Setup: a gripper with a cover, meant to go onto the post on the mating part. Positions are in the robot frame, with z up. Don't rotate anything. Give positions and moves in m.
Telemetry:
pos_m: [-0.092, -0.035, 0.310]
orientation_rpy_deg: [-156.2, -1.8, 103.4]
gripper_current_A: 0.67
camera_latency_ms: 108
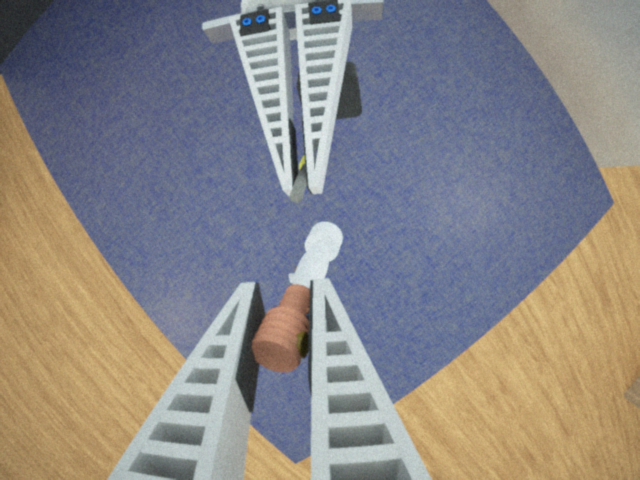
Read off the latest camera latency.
108 ms
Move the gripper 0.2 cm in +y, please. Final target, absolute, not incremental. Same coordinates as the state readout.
[-0.092, -0.033, 0.310]
